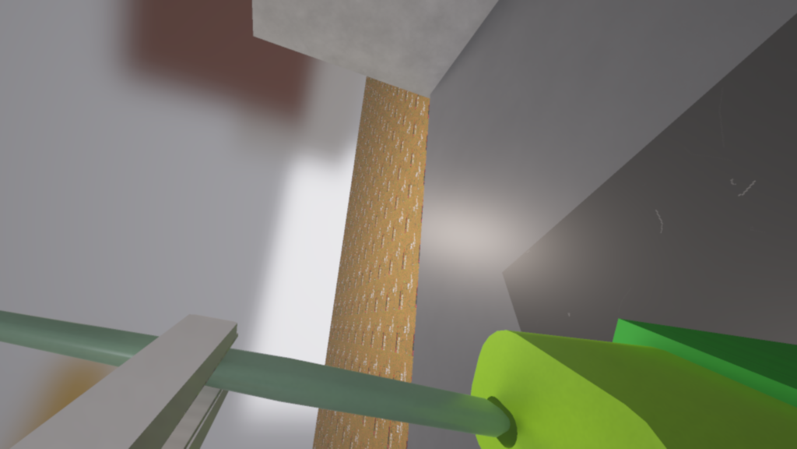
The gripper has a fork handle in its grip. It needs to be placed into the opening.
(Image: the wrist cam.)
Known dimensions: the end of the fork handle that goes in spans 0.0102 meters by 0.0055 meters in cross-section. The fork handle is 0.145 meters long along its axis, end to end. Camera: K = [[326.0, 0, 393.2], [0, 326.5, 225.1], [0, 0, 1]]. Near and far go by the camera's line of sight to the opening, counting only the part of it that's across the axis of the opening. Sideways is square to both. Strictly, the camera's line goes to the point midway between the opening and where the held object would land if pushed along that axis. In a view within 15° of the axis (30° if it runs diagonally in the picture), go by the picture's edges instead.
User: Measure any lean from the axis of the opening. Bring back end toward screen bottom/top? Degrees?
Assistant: Toward screen bottom, 7°
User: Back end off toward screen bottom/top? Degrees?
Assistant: Toward screen top, 7°
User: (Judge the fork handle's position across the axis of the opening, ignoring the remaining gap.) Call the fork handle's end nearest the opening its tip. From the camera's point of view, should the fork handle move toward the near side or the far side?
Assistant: Toward the far side.
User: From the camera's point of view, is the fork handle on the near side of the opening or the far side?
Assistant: The near side.
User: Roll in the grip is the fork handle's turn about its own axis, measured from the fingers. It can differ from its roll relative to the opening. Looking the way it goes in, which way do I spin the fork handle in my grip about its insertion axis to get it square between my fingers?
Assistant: Clockwise
